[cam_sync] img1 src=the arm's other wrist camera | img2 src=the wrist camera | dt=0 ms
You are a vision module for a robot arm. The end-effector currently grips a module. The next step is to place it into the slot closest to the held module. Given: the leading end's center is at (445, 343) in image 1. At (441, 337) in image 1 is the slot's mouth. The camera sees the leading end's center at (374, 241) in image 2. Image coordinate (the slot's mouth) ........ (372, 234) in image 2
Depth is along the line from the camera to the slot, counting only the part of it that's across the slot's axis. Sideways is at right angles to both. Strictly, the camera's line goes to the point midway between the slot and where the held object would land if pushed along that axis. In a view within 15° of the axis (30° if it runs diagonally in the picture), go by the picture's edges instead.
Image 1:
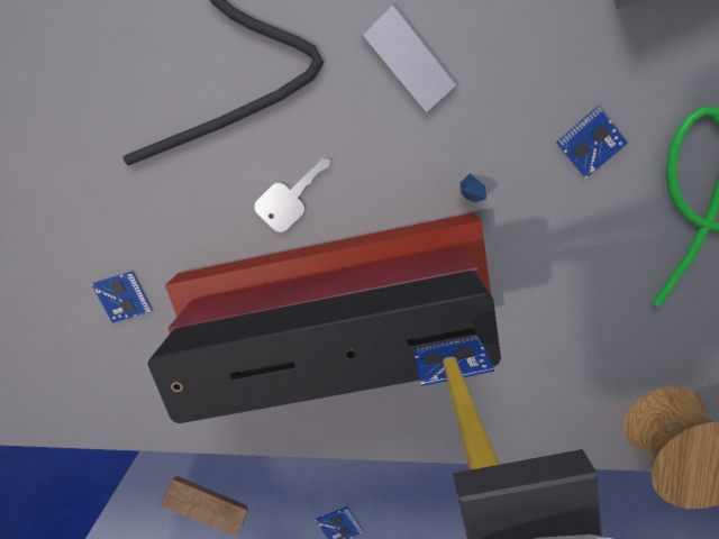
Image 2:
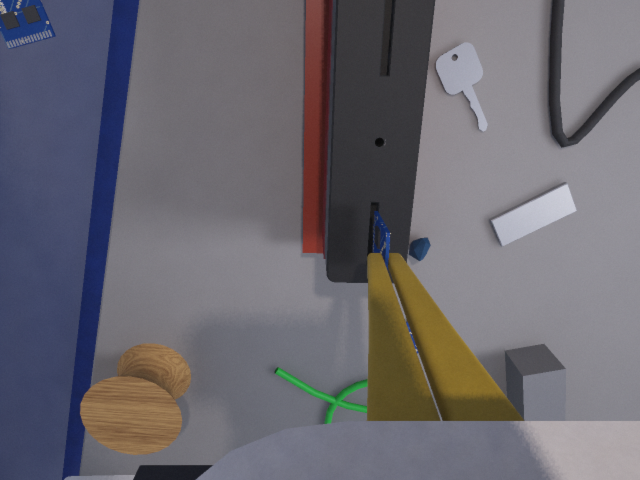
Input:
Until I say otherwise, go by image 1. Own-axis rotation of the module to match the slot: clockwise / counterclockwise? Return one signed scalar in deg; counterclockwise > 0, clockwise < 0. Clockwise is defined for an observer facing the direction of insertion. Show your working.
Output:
Across its leading end, its midline runs from (413, 350) to (477, 336)
Matched to the slot, that would run from (413, 349) to (477, 337)
So it's rolled about 2° counterclockwise
So: -2

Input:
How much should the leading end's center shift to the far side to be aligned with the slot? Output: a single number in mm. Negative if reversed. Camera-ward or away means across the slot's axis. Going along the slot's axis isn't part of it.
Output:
0.0

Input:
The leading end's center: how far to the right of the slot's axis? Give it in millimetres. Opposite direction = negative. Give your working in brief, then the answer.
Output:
Leading end at (445, 343), slot at (441, 337)
Gap along the axis ≈ 6.6 mm
Pushed straight in, it lands at (443, 337)
Its miss has a component of 2.2 px right
Scale that way ≈ 2.03 px/mm
Offset = 2.2 / 2.03 = 1.1 mm
So: 1.1
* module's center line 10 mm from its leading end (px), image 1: (449, 353)
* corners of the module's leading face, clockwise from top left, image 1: (413, 348), (477, 335), (477, 338), (414, 351)
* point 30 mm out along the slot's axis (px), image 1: (452, 370)
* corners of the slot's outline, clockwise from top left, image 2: (371, 202), (378, 202), (373, 264), (366, 264)
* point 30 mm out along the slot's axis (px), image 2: (381, 257)
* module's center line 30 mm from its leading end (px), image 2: (385, 266)
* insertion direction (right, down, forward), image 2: [-0.02, -0.36, 0.93]
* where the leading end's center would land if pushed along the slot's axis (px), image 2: (372, 236)
